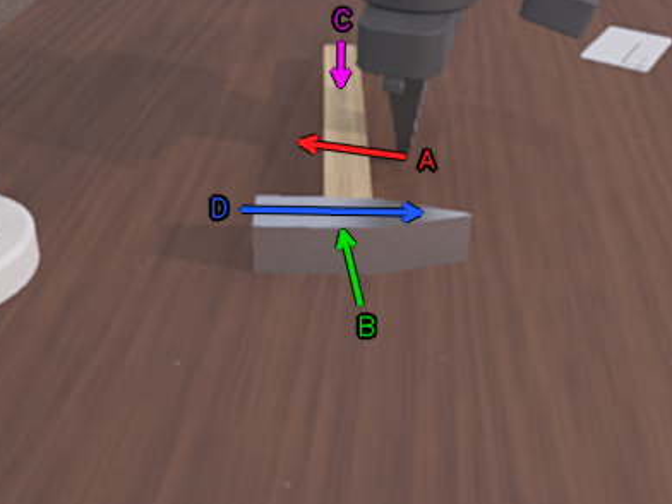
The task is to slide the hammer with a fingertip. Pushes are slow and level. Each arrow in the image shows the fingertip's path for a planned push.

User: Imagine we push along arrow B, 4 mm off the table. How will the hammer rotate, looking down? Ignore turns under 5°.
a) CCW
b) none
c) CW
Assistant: b
